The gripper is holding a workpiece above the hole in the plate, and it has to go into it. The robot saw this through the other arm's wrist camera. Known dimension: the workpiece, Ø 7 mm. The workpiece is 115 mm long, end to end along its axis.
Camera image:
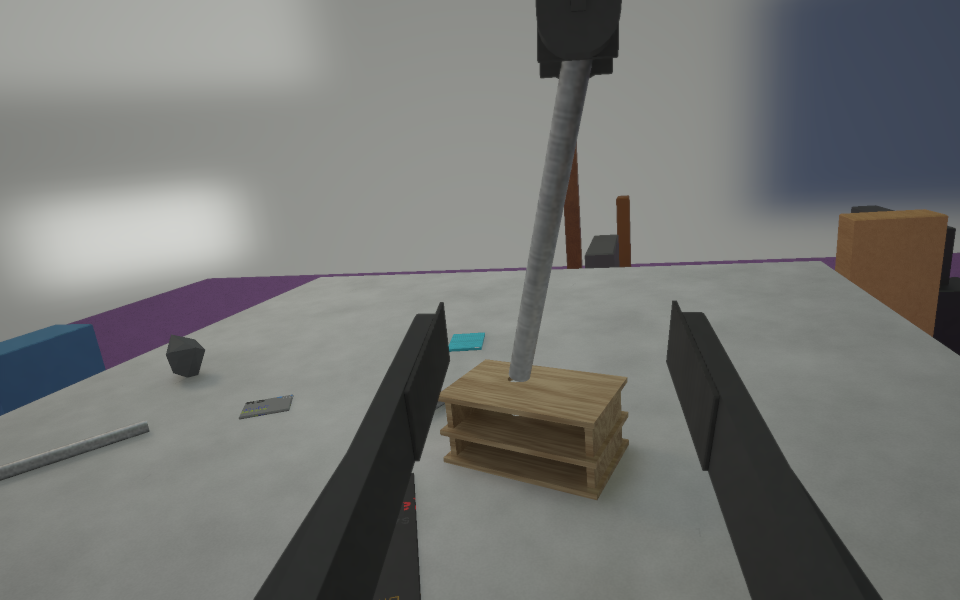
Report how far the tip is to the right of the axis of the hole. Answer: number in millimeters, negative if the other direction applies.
1.1
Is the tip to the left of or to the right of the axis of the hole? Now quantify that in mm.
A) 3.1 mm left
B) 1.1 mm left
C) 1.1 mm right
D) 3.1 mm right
C
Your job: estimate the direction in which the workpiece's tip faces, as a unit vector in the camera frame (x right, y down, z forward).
[-0.11, 0.85, 0.51]
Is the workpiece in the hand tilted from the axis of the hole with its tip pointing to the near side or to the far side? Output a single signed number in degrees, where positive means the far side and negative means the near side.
16
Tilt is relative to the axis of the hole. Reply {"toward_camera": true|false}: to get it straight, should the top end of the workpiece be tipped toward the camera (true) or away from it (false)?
{"toward_camera": false}
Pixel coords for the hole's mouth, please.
(516, 378)
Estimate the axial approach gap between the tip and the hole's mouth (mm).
28.6 mm
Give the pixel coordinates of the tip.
(519, 374)
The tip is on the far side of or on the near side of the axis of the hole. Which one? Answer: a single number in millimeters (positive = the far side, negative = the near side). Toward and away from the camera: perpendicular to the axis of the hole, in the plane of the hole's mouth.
-63.2
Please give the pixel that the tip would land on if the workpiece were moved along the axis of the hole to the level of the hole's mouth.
(525, 454)
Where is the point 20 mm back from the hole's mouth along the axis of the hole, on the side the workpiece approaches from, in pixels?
(513, 336)
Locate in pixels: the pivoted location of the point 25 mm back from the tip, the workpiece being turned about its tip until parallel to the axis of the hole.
(513, 300)
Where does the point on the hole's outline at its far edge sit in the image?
(516, 374)
